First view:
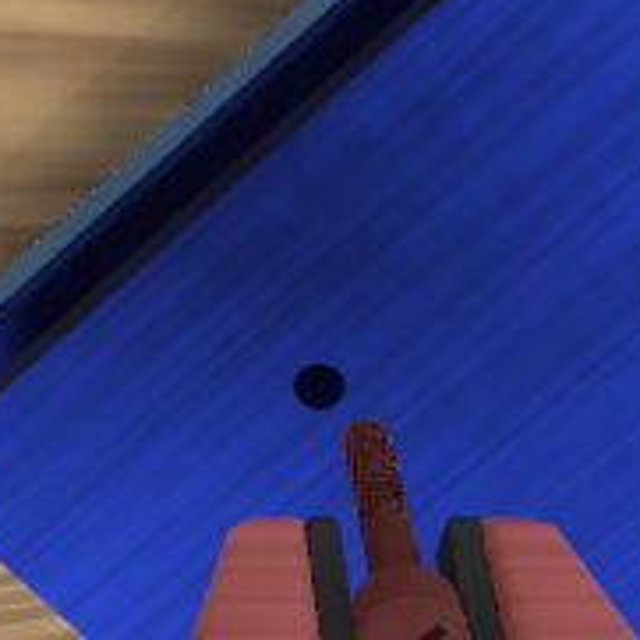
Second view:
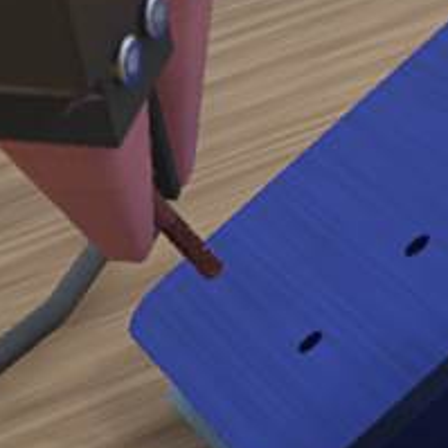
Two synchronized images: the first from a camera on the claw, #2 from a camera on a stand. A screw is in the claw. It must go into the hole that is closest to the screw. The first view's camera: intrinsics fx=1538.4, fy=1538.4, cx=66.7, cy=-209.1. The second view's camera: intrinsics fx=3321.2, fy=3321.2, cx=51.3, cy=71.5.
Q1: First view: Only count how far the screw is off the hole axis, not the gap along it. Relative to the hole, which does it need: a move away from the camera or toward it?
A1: away

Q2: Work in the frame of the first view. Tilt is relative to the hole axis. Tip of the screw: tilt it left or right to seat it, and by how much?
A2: Left by 2°

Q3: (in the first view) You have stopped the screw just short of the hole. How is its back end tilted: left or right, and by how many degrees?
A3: Left, 2°

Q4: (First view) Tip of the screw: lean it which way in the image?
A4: Left

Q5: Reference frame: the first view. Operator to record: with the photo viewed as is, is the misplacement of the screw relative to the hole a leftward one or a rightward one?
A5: Rightward
